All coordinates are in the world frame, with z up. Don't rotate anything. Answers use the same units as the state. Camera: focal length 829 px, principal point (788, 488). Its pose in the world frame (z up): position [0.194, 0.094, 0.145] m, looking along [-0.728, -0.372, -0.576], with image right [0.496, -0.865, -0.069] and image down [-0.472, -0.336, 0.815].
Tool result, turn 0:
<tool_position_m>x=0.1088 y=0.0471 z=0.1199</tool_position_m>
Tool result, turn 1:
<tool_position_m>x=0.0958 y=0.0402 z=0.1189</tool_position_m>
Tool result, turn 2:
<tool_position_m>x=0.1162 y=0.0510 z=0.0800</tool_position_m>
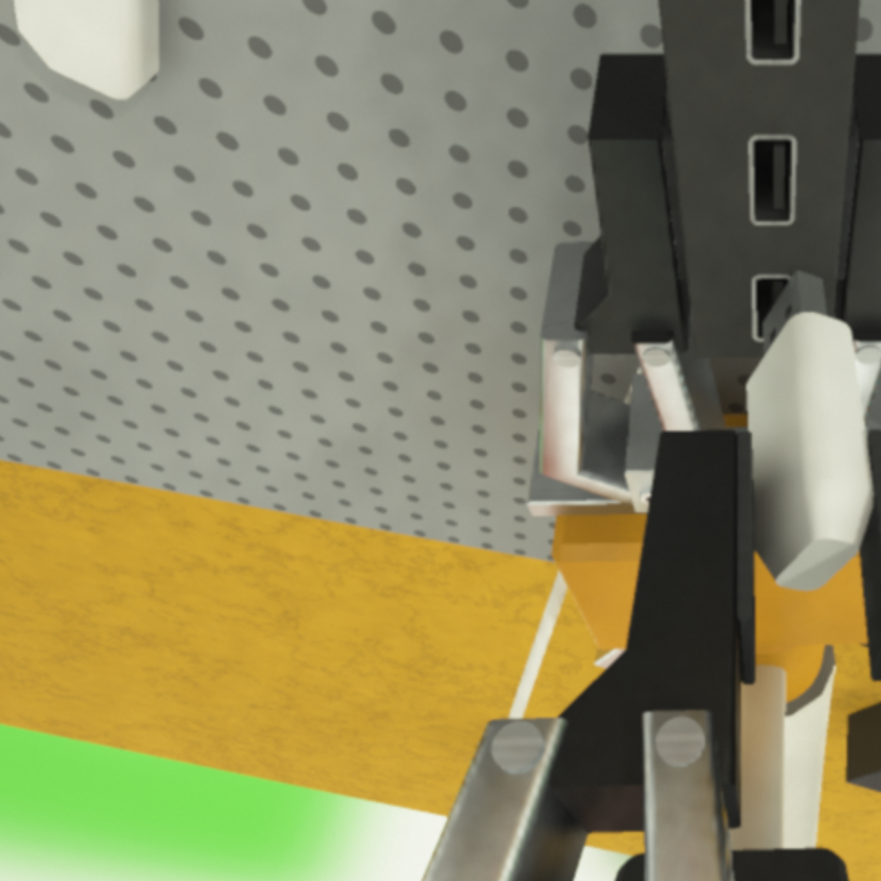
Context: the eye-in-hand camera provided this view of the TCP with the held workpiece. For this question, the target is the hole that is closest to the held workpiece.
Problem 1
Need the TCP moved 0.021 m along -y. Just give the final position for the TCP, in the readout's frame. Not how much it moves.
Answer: x=0.1162 y=0.0300 z=0.0800
